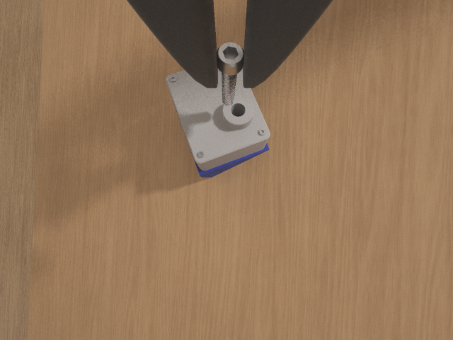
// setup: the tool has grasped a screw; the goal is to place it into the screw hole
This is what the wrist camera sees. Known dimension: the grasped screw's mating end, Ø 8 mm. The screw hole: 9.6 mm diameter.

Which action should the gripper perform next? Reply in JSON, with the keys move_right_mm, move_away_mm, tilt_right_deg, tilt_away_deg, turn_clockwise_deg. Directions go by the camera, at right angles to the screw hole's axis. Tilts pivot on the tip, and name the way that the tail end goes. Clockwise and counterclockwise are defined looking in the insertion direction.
{"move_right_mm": 6.8, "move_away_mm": -1.7, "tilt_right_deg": -3, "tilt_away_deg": 0, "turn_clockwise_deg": 0}
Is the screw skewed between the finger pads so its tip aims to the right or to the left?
Left
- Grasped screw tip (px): [227, 100]
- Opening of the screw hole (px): [238, 109]
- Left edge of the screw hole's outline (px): [230, 109]
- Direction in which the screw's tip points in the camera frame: [-0.05, 0.19, 0.98]
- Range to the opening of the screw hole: 14.6 cm
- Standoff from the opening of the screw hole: 8.9 mm
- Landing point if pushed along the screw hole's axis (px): [227, 107]
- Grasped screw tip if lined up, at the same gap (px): [238, 103]
